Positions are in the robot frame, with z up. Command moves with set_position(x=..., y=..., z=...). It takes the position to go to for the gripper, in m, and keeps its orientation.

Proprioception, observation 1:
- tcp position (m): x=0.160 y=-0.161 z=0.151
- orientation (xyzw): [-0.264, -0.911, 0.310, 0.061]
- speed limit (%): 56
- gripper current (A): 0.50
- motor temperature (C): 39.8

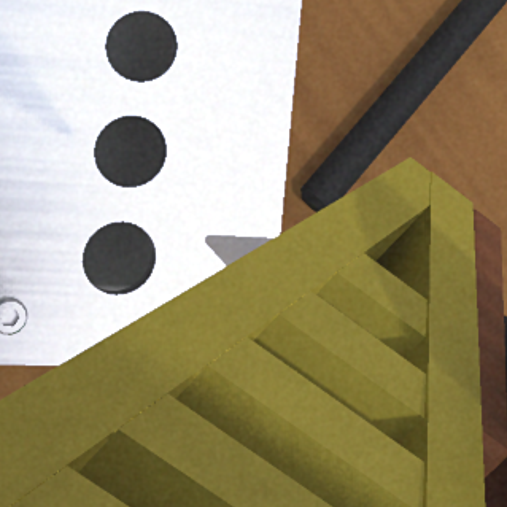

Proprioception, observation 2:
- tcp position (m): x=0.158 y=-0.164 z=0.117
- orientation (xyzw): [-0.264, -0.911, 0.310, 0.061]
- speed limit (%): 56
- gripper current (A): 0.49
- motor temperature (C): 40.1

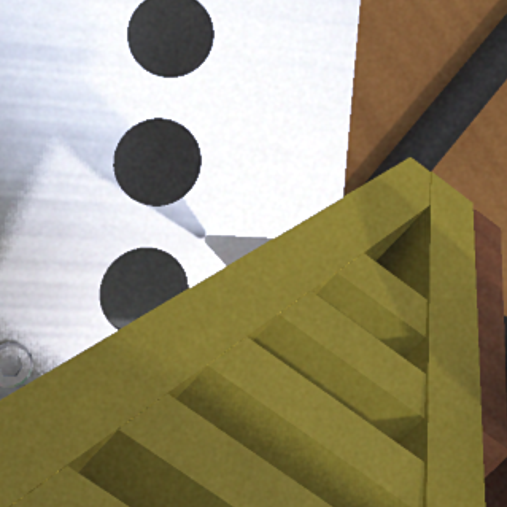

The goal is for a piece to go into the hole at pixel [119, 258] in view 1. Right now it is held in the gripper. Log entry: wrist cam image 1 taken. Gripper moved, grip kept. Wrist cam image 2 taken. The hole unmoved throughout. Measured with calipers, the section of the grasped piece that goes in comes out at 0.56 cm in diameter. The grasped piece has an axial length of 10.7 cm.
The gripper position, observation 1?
x=0.160 y=-0.161 z=0.151
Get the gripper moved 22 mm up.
set_position(x=0.158, y=-0.164, z=0.139)
